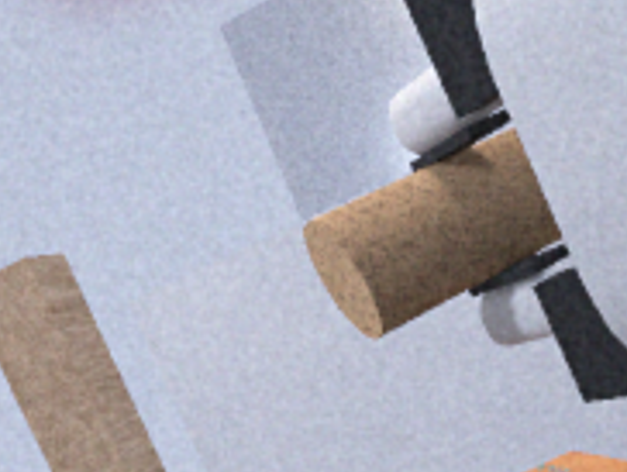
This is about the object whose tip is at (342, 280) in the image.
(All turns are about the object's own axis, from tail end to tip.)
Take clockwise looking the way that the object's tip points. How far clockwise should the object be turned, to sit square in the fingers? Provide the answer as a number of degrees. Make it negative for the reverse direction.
-17

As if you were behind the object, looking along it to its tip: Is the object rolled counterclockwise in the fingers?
no
